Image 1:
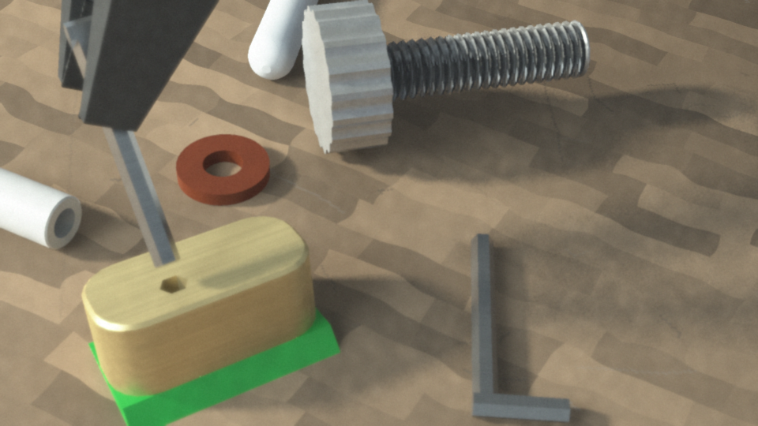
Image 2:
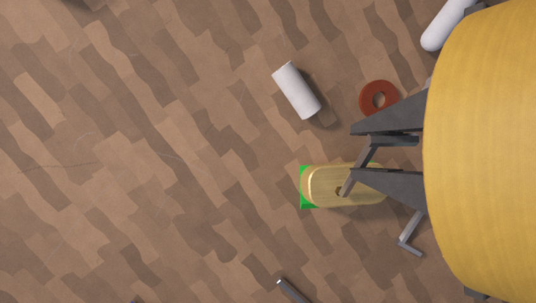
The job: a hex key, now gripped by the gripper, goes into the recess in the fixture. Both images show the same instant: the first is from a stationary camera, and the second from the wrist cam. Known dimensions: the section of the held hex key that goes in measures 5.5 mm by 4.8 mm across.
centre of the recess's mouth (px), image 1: (173, 284)
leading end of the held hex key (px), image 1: (168, 264)
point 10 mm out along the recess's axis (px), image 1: (165, 245)
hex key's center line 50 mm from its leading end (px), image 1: (80, 30)
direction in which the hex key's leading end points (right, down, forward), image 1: [0.34, 0.94, 0.07]
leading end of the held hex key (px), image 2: (343, 193)
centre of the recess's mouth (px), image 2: (339, 191)
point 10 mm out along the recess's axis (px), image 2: (346, 193)
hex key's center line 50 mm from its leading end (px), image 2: (375, 139)
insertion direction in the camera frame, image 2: [-0.13, 0.00, 0.99]
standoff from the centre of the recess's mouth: 5.8 mm
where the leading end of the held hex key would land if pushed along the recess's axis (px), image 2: (339, 192)
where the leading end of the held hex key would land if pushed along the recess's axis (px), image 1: (173, 286)

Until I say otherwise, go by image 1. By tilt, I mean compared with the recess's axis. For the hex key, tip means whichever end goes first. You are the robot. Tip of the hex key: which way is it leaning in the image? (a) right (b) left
a

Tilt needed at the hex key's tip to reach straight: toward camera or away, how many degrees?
Away, 33°

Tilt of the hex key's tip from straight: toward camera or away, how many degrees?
Toward, 33°
